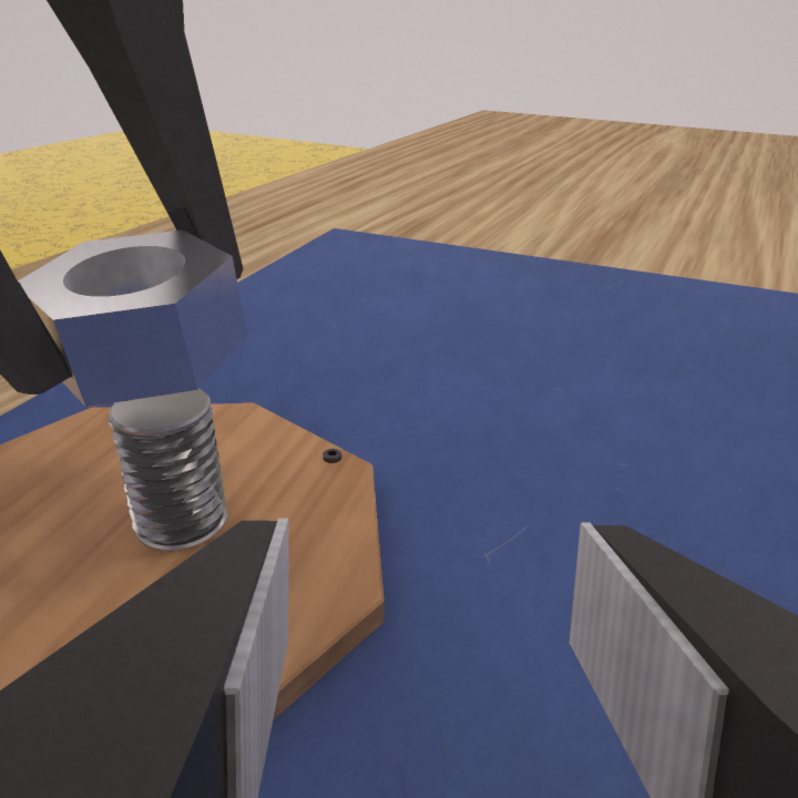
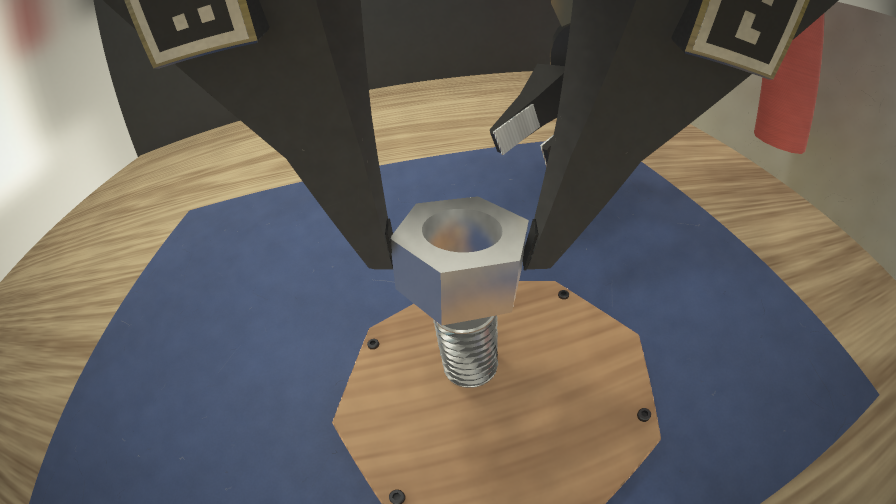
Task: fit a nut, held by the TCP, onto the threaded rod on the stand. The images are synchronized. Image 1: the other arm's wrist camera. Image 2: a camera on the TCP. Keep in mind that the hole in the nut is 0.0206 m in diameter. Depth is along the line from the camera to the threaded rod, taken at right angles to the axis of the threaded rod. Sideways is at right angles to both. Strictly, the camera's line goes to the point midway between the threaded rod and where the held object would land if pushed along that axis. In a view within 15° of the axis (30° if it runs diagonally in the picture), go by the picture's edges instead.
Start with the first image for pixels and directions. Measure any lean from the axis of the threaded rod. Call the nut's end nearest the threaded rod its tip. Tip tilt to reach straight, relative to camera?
4° toward the camera.
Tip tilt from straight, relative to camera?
4° away from the camera.
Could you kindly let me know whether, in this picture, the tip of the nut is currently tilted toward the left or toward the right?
The tip is tilted toward the right.
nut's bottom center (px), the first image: (149, 352)
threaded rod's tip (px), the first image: (160, 404)
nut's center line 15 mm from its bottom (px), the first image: (128, 279)
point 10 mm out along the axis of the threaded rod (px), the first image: (151, 359)
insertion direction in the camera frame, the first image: [-0.01, 0.86, 0.50]
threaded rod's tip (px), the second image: (464, 307)
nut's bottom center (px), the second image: (460, 279)
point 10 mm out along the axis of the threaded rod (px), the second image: (461, 282)
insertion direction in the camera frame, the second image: [0.11, 0.80, 0.59]
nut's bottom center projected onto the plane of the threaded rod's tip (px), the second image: (464, 308)
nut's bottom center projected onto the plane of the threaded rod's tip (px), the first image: (159, 404)
